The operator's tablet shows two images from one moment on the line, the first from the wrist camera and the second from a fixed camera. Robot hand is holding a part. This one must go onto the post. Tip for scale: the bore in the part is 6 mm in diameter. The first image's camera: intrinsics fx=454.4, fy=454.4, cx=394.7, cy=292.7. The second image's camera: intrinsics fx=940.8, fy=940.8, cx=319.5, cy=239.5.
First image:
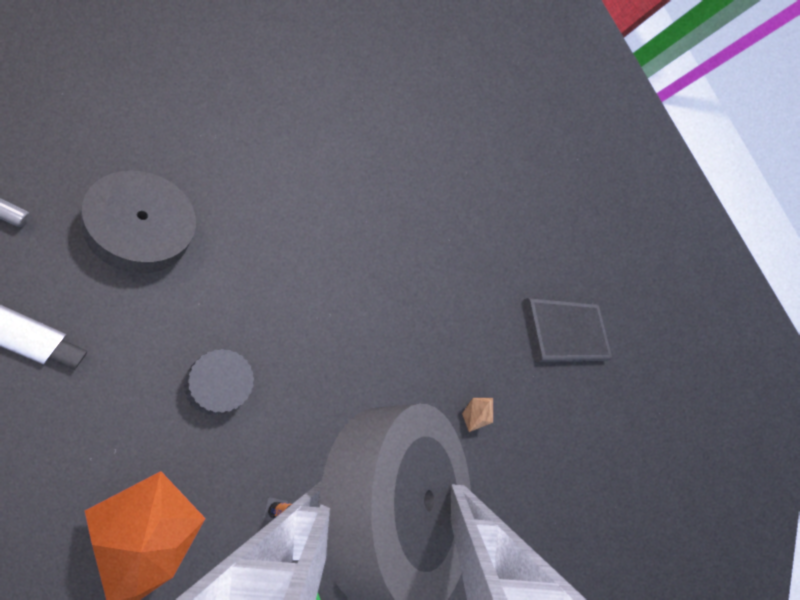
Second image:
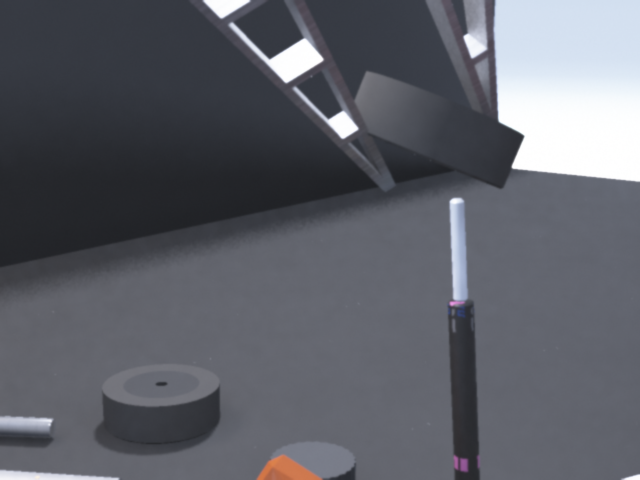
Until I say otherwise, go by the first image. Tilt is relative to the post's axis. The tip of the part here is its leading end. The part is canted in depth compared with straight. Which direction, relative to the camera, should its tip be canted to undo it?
Away from the camera
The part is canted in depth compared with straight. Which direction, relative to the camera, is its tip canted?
Toward the camera
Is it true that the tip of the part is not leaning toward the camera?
No
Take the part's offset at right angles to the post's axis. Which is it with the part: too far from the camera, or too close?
Too close to the camera, 9 mm.
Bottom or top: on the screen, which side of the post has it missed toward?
top
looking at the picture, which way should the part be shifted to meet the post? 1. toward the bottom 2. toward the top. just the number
1
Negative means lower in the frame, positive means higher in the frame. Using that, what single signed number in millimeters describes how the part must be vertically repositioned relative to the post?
-9 mm
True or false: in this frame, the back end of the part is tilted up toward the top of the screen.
True
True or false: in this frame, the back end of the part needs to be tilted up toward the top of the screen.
False
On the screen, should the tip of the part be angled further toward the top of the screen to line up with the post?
Yes
